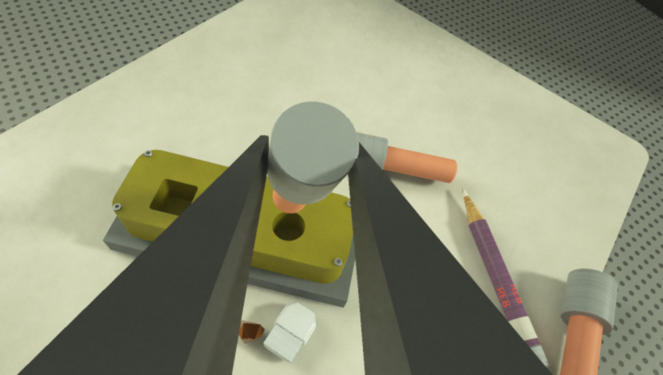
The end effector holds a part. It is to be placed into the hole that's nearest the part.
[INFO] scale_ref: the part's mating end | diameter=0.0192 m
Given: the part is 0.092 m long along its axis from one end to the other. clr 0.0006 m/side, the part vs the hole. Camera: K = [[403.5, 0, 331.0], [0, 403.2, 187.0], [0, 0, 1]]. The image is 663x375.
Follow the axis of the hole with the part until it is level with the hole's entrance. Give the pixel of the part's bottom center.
(287, 222)

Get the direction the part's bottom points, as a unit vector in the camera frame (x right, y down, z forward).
[-0.19, 0.22, 0.96]

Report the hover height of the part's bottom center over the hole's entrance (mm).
32.2 mm

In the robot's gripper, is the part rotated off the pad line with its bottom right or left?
left

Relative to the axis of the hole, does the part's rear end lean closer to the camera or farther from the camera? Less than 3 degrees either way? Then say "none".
closer

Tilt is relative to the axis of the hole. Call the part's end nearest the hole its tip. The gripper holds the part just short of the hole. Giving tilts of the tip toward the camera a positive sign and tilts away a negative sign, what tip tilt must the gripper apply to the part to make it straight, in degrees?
+18.3°

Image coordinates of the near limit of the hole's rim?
(287, 240)

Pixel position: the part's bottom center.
(290, 196)

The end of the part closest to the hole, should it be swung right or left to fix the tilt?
It should be swung right.

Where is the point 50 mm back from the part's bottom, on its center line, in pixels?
(300, 173)

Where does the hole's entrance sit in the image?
(288, 225)

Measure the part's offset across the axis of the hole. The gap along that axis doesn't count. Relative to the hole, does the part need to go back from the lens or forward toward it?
Forward toward the lens, 2.0 mm.
